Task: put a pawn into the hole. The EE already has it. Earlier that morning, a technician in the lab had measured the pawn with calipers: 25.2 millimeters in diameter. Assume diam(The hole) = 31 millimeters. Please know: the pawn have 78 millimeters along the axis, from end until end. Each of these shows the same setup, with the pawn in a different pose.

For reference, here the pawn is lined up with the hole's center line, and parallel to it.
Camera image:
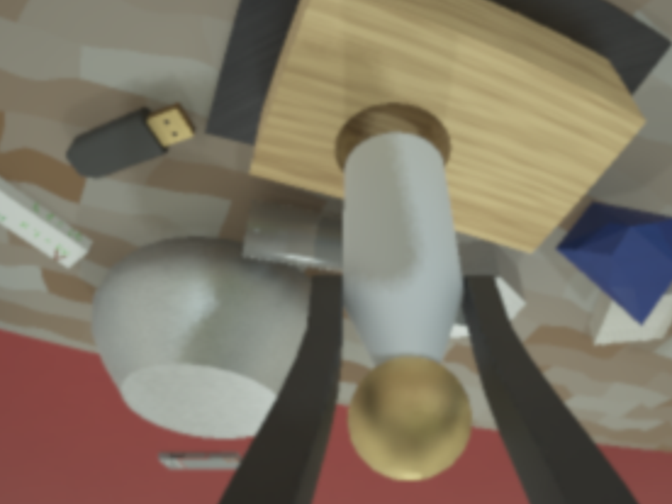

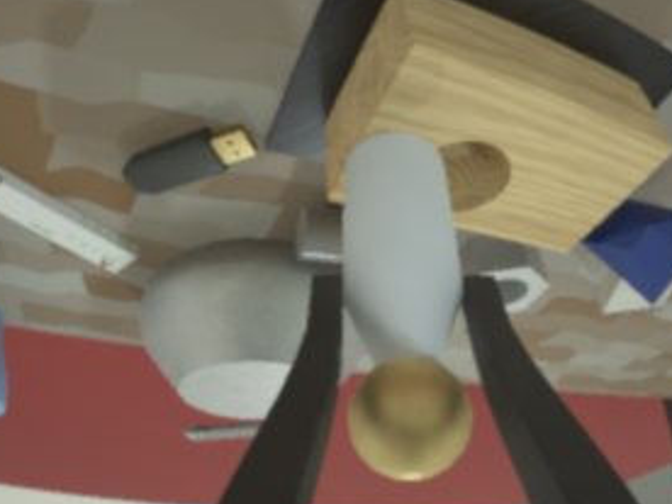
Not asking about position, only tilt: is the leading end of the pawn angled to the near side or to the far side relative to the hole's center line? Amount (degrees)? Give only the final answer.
Far side, 7°
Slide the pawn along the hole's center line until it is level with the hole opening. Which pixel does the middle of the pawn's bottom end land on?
(389, 138)
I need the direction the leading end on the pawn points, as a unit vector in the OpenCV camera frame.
[0.00, -0.80, 0.60]
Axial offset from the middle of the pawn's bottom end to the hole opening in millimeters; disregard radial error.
12.1 mm

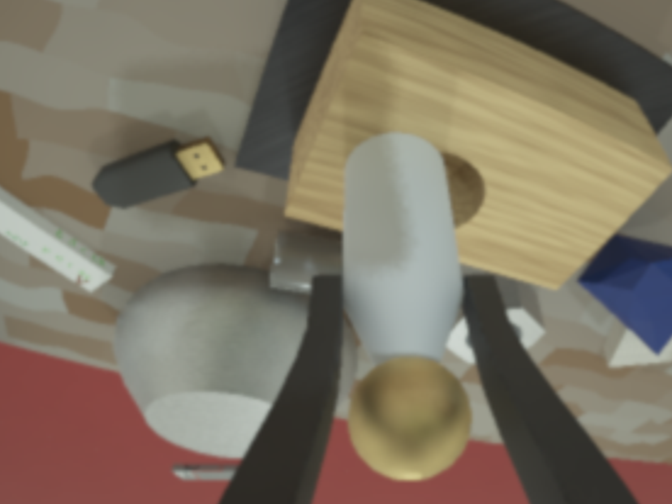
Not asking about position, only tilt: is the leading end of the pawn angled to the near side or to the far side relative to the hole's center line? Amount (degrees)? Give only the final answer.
0°
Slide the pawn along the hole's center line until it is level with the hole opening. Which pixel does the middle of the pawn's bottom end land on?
(394, 168)
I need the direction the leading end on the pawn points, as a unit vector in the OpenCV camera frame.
[0.00, -0.80, 0.60]
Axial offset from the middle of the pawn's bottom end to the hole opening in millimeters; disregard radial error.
1.1 mm

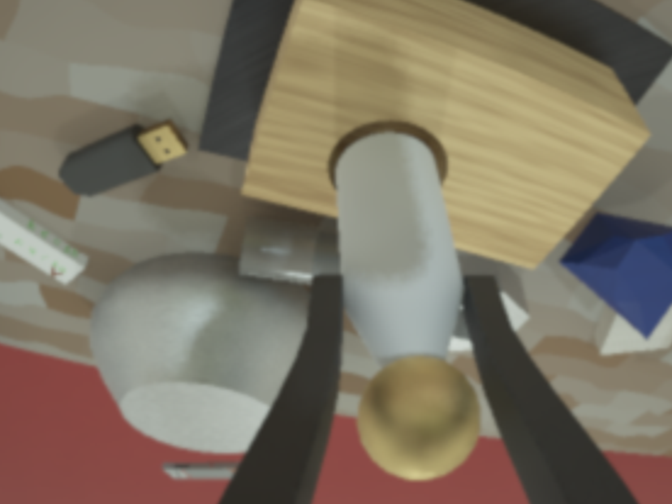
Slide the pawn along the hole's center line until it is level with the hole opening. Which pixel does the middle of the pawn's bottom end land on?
(385, 168)
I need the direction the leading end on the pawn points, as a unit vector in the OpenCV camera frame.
[-0.06, -0.80, 0.60]
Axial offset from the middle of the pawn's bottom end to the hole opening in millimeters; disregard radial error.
1.3 mm

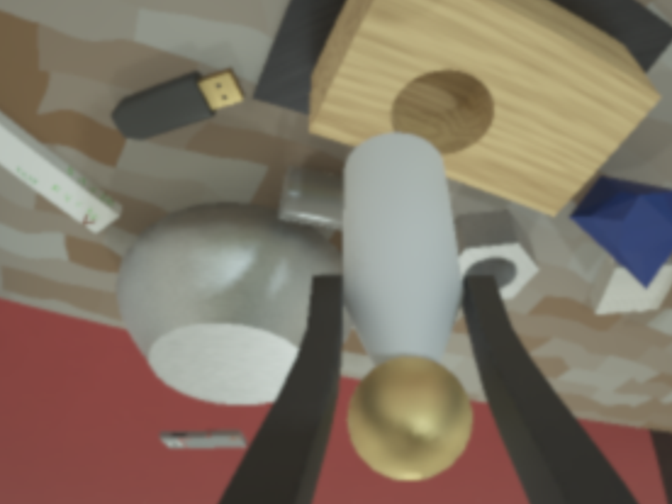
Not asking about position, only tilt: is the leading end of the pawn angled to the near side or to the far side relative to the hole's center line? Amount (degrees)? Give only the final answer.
Far side, 1°
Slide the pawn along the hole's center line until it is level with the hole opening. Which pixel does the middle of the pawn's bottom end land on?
(386, 110)
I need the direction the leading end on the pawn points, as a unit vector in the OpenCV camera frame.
[0.00, -0.80, 0.60]
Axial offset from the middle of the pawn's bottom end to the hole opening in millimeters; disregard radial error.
27.4 mm

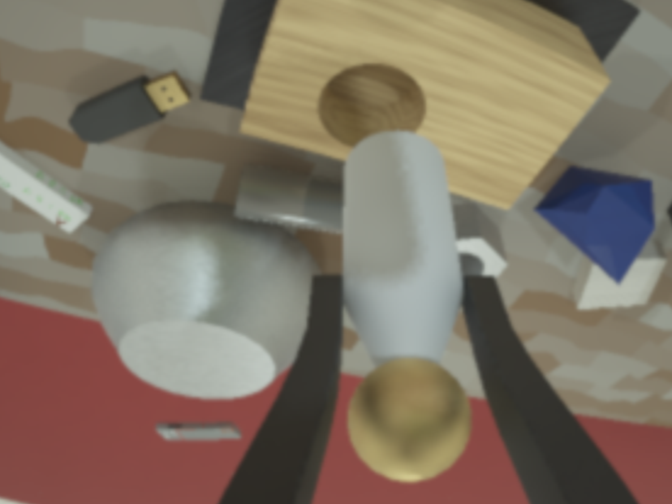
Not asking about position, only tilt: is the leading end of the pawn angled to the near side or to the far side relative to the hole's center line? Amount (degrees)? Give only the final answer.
0°
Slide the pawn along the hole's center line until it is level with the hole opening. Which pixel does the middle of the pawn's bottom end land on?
(390, 109)
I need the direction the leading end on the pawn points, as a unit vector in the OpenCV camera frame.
[0.00, -0.81, 0.58]
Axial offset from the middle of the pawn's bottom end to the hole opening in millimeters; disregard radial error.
25.8 mm

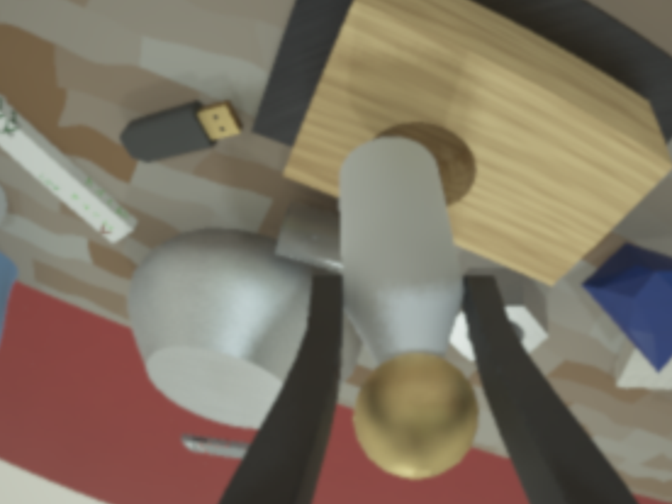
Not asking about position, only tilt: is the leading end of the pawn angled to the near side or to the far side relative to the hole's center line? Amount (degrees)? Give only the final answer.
Far side, 2°
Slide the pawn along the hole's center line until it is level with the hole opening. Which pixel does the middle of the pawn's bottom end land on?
(393, 153)
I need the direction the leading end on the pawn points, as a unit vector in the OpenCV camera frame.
[-0.04, -0.78, 0.63]
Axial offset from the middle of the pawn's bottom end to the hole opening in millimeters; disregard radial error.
10.0 mm

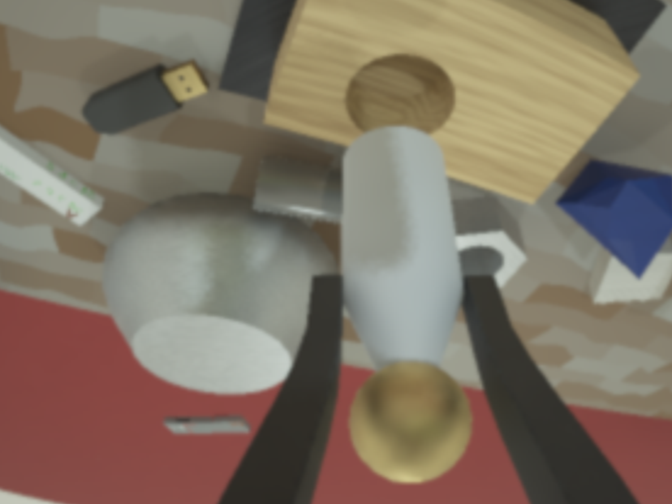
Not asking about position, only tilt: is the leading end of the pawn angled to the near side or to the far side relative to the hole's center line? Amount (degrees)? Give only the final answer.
Near side, 2°
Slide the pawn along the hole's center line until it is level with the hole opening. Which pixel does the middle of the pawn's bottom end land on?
(389, 106)
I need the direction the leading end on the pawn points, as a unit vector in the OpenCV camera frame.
[-0.01, -0.84, 0.54]
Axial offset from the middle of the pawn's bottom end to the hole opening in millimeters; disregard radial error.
24.2 mm
